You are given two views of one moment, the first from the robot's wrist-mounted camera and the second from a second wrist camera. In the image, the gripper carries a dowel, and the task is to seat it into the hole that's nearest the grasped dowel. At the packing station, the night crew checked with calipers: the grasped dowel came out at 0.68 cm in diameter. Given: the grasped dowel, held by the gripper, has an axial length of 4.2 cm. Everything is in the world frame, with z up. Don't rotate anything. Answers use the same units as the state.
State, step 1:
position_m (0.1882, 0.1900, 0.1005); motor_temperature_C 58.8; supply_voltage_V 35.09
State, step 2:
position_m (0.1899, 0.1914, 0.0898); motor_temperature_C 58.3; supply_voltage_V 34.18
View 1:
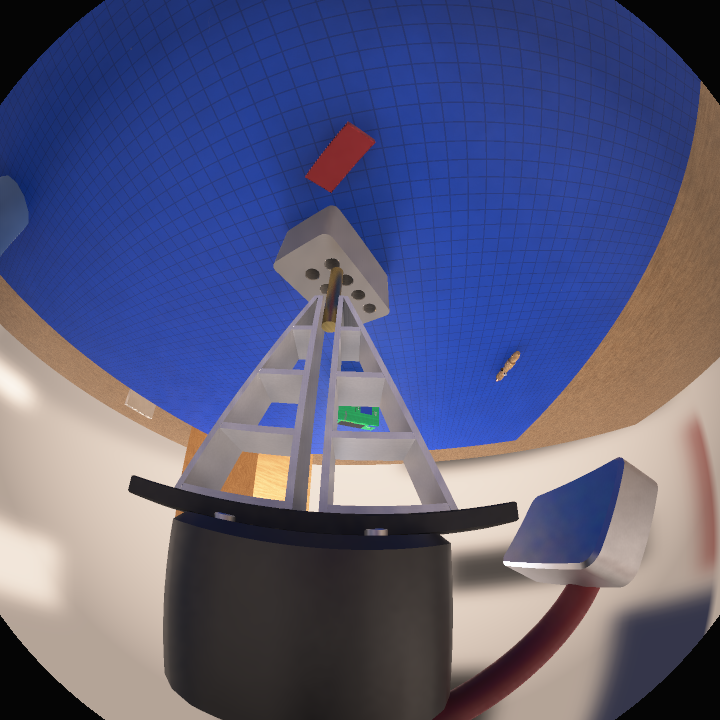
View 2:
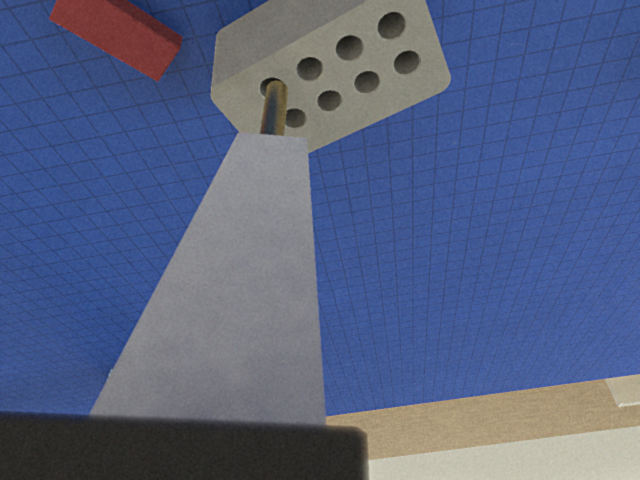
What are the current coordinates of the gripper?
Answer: (0.1899, 0.1914, 0.0898)
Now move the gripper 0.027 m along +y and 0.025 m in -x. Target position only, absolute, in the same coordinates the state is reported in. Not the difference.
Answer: (0.1649, 0.2184, 0.0898)
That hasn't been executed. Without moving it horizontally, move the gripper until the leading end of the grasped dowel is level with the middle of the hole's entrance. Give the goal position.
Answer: (0.1899, 0.1914, 0.0848)
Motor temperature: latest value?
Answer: 58.3 C
